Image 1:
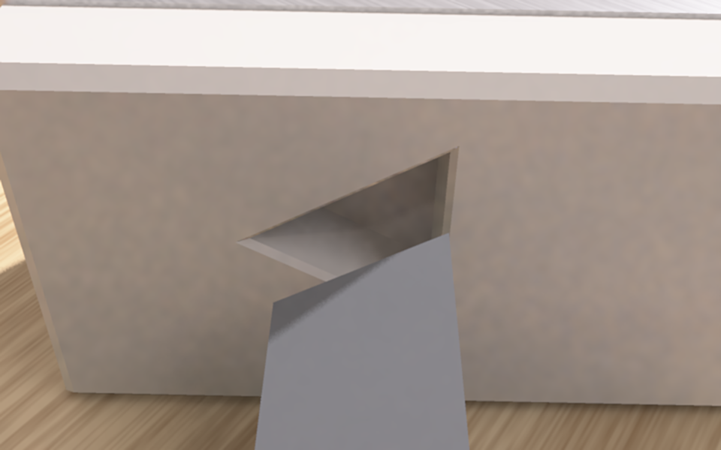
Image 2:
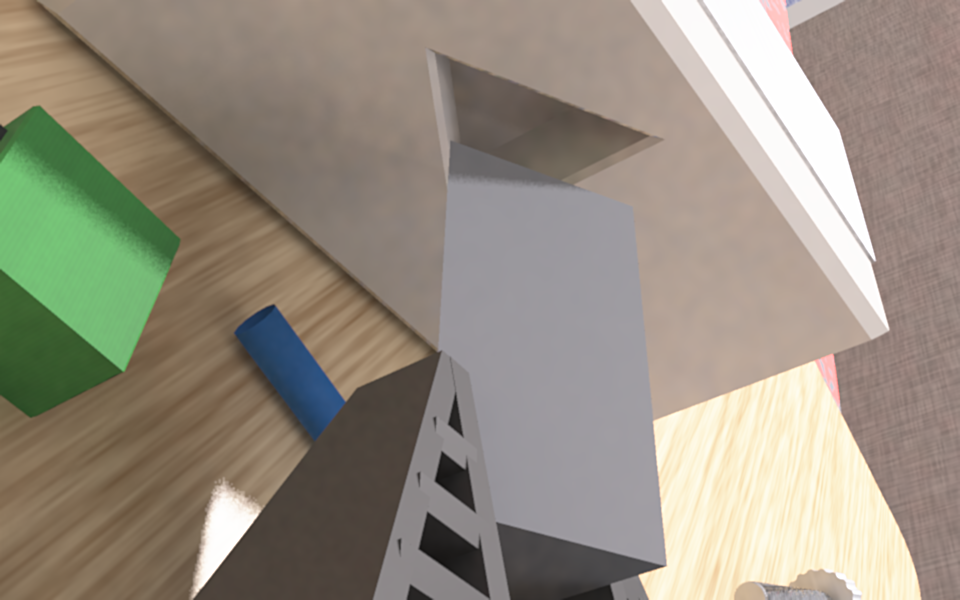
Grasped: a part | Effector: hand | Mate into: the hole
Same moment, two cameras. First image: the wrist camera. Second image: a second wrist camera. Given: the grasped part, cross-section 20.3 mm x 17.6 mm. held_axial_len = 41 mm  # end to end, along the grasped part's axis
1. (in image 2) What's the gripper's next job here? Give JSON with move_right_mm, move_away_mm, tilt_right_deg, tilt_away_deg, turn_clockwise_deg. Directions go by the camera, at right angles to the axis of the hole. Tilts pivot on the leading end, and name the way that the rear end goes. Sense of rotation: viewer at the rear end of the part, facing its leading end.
{"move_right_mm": -0.3, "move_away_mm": -0.8, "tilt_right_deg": 0, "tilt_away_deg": 0, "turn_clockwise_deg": 0}
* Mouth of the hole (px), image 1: x=377, y=245
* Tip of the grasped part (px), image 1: x=385, y=304
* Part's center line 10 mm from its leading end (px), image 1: x=385, y=379
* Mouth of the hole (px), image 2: x=515, y=148
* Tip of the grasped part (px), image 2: x=518, y=212
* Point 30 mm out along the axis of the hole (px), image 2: x=515, y=366
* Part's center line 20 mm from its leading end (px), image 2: x=518, y=364
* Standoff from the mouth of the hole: 9.1 mm
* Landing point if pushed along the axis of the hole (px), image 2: x=517, y=154
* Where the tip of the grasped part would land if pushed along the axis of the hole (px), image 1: x=384, y=246
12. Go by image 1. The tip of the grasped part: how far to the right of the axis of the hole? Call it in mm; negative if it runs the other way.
0.8
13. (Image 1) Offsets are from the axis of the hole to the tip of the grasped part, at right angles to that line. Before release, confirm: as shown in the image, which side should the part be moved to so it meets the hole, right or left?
Left
